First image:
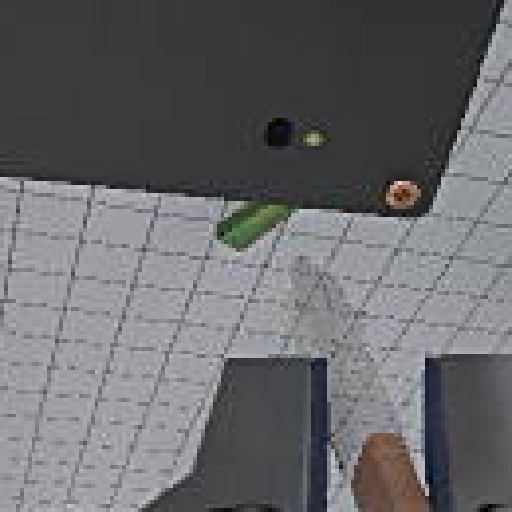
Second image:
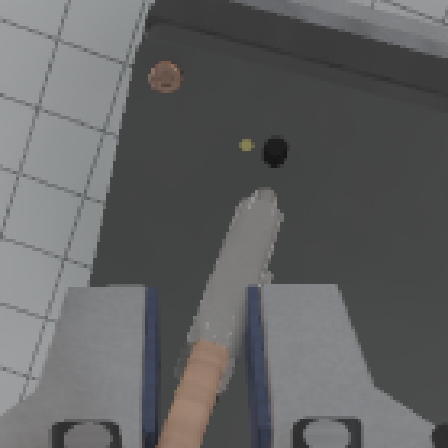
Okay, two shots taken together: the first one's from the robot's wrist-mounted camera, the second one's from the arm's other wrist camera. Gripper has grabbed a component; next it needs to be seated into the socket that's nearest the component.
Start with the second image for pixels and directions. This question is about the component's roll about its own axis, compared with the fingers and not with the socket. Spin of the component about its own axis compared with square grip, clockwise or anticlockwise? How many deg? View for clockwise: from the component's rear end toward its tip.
Can't tell exactly from this view: somewhere between 31 degrees clockwise and 3 degrees clockwise. I'd look again from closer, or from another side.
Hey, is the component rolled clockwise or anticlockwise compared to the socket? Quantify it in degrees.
Can't tell exactly from this view: probably between 9 degrees clockwise and 19 degrees anticlockwise. A closer look or another angle would help.
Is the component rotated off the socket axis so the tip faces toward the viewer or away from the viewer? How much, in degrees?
12 degrees toward
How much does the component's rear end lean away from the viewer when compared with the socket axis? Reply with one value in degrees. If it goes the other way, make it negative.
12
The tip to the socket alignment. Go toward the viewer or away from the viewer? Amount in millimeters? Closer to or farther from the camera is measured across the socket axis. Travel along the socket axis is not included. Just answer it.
1 mm away
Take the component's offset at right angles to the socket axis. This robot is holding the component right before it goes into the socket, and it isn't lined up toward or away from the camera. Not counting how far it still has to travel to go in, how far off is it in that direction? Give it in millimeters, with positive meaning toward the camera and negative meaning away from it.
+1 mm
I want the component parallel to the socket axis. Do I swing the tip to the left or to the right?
Left
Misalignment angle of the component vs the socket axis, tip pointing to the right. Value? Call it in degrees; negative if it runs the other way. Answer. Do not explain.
7
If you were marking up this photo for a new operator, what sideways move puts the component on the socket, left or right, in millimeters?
Right, 1 mm
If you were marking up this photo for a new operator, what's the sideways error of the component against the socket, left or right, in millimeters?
Left, 1 mm
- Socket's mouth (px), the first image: (279, 133)
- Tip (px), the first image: (300, 269)
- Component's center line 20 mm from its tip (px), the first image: (337, 364)
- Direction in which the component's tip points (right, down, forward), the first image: [-0.27, -0.64, 0.72]
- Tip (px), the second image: (264, 199)
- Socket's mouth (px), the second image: (275, 152)
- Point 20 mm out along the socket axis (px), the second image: (271, 195)
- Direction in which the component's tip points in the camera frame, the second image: [0.21, -0.62, 0.75]
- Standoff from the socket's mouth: 25 mm
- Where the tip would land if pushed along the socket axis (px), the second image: (270, 144)
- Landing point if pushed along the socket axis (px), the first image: (285, 140)
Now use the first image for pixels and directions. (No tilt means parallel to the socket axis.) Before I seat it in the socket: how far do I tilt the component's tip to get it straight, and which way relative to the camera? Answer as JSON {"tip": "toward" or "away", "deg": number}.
{"tip": "toward", "deg": 11}
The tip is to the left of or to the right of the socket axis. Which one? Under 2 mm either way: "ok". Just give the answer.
ok
